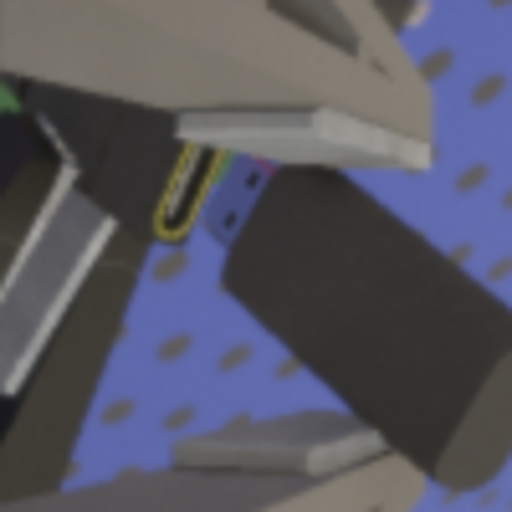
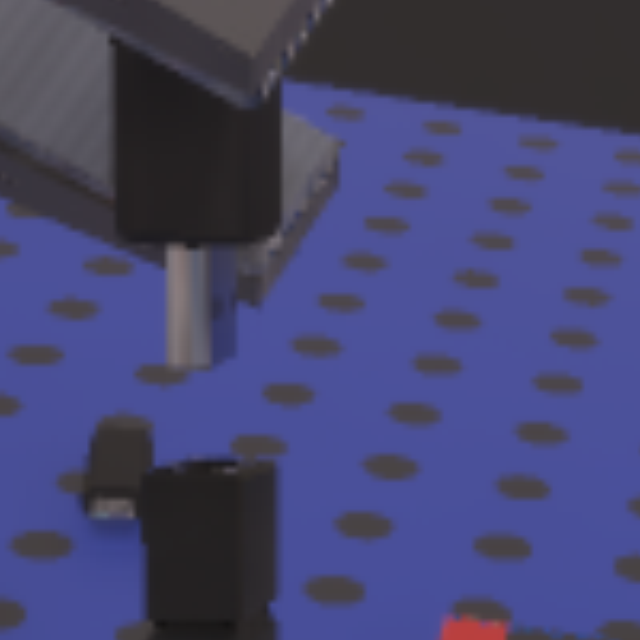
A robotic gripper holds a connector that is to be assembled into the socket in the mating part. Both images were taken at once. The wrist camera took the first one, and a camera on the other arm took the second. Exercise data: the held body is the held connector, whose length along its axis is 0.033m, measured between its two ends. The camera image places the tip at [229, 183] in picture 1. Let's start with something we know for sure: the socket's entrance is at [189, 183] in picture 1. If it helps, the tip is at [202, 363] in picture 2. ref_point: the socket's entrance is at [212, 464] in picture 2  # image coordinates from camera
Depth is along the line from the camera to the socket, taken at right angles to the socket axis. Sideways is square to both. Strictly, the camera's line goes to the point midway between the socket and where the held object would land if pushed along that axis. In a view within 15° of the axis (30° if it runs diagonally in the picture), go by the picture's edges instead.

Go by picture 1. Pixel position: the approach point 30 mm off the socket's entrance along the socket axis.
[428, 344]

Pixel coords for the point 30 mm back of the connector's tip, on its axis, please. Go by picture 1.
[466, 391]

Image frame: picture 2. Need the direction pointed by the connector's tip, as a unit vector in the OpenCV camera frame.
[-0.04, 0.97, 0.24]

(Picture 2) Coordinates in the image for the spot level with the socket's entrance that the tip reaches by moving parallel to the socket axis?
[203, 461]

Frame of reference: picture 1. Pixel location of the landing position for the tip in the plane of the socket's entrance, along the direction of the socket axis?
[191, 158]

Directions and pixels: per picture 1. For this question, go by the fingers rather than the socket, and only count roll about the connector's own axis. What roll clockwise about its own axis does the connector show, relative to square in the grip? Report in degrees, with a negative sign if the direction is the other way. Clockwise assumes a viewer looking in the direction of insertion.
12

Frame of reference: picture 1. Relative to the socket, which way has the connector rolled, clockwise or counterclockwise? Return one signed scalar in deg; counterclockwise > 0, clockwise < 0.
-1

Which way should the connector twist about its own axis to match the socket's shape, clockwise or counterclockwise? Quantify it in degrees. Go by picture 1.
Counterclockwise, 1 deg

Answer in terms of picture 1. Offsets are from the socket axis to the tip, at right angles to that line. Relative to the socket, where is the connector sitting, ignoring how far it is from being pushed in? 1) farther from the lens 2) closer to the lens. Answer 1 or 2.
2

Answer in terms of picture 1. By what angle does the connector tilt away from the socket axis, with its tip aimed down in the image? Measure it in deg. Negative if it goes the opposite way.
-6

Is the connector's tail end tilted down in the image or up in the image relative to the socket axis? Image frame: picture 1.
Down

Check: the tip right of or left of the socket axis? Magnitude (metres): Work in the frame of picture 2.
Left, 0.001 m
